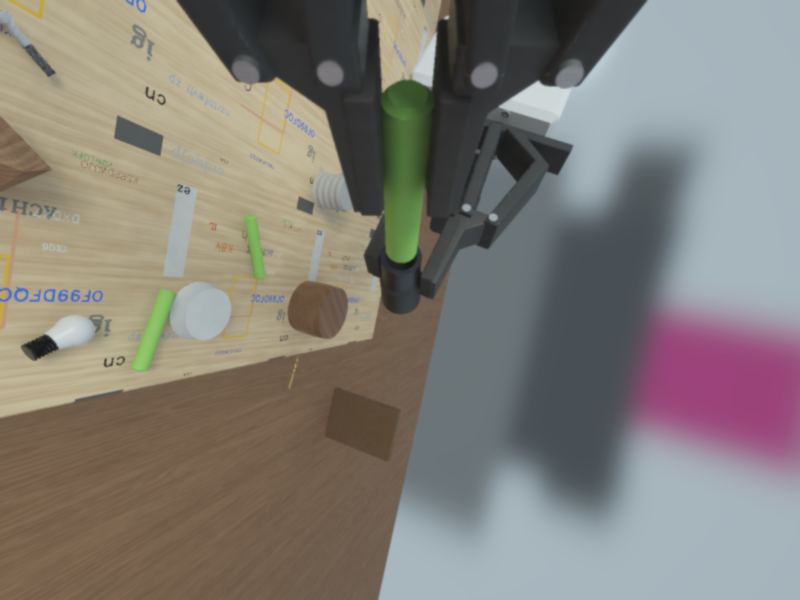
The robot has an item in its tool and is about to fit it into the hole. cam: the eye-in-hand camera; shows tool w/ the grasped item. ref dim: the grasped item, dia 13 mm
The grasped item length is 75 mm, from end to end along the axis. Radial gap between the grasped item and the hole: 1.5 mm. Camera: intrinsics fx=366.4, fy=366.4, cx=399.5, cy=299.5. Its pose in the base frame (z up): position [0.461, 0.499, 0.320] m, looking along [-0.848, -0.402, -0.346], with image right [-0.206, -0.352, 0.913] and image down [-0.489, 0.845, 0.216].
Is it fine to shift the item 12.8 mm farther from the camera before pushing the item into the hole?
Not yet. Swing the item's tail end 4° farther from the camera, pivoting on its tip. Then make that move, and slide it straight in.
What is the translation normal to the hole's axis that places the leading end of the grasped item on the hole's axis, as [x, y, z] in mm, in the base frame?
[1.0, -12.0, -4.3]
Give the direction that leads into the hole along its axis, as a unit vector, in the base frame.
[-0.98, 0.00, -0.22]
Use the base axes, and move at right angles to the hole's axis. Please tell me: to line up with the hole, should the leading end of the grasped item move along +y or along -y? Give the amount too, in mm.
-y, 12.0 mm
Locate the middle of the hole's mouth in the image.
[401, 256]
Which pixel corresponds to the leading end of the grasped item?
[401, 251]
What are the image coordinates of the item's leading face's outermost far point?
[401, 241]
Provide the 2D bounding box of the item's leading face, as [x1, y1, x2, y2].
[390, 241, 412, 260]
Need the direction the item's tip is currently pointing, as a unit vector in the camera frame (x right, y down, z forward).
[-0.02, 0.37, 0.93]
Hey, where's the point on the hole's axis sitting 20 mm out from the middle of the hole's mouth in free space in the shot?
[401, 232]
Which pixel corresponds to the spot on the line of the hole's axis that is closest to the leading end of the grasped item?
[401, 226]
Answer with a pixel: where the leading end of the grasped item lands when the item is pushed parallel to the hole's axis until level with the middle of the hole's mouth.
[401, 279]
